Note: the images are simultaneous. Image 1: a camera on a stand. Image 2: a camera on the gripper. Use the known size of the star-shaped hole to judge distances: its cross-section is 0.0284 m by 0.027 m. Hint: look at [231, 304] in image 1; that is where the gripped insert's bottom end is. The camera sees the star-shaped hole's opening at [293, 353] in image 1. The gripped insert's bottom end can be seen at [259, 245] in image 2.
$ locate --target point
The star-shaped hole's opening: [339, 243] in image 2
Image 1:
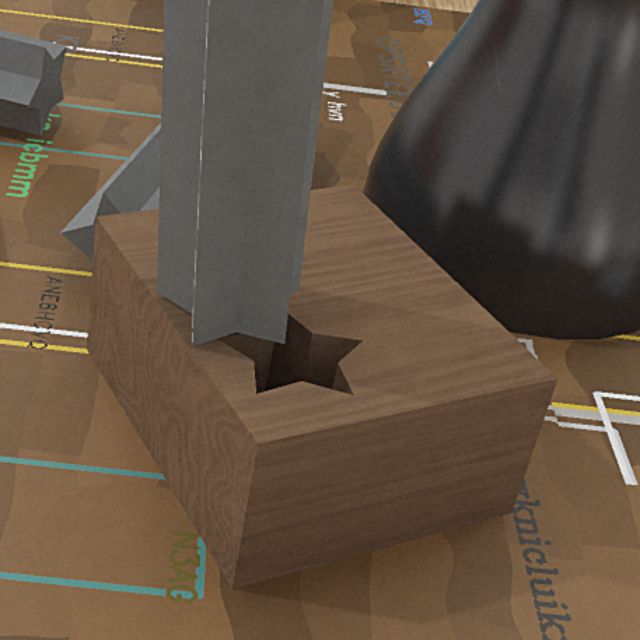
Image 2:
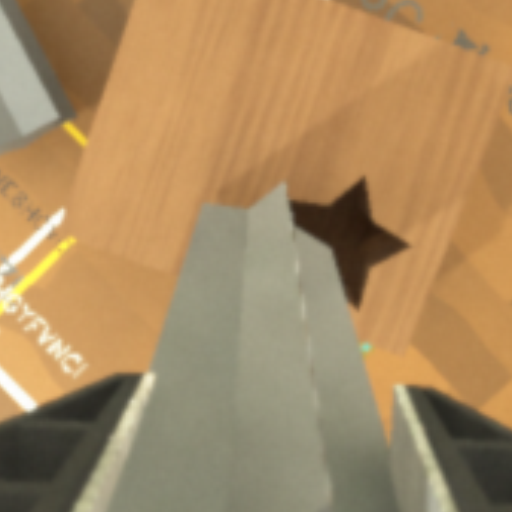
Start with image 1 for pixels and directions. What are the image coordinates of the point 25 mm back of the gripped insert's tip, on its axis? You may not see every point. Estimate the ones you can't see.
[239, 194]
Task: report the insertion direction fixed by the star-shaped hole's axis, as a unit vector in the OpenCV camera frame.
[-0.12, 0.82, 0.56]
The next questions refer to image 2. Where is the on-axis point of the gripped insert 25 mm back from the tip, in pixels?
[259, 284]
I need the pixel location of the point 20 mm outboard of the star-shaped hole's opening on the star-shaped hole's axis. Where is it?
[346, 259]
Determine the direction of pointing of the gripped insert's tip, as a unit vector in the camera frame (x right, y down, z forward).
[-0.01, -0.23, 0.97]
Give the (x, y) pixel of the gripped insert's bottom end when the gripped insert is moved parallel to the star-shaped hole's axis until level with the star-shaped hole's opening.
[259, 244]
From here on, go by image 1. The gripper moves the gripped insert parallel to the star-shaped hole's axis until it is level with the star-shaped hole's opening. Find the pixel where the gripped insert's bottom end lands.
[229, 312]
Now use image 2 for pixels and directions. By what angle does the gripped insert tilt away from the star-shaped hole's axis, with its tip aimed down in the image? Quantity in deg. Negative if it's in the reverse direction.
-7
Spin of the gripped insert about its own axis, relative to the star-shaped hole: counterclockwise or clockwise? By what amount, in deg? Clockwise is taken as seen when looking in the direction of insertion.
1 deg clockwise
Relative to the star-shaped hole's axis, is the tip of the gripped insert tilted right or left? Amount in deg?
1 deg left
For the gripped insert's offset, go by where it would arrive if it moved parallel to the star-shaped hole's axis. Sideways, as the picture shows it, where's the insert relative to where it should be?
Too far left
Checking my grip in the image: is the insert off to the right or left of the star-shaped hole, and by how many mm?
Left, 16 mm
